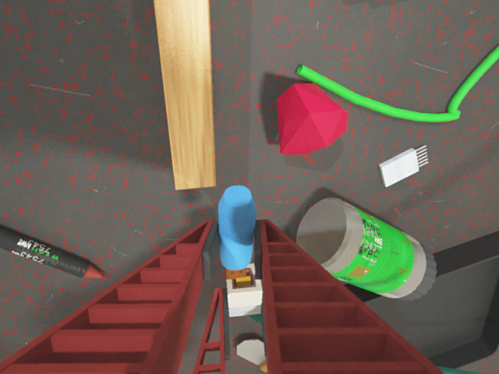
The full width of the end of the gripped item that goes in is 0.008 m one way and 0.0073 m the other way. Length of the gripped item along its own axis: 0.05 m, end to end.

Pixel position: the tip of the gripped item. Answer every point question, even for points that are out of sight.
[235, 270]

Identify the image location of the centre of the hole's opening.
[243, 278]

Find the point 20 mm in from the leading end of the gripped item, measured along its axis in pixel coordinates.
[235, 246]

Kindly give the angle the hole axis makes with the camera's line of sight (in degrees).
28.7 degrees

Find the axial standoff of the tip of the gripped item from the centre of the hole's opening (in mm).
6.5 mm

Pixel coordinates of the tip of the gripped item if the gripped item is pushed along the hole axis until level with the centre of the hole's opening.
[235, 278]

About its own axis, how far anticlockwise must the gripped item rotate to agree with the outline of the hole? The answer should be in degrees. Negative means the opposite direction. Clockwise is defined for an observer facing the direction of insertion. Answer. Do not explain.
-3.2

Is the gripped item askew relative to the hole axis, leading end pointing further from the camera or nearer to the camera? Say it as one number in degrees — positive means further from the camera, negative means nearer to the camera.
3.7

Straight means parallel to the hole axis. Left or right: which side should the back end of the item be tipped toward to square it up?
Left

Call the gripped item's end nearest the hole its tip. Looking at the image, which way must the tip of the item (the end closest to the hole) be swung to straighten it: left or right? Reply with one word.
right
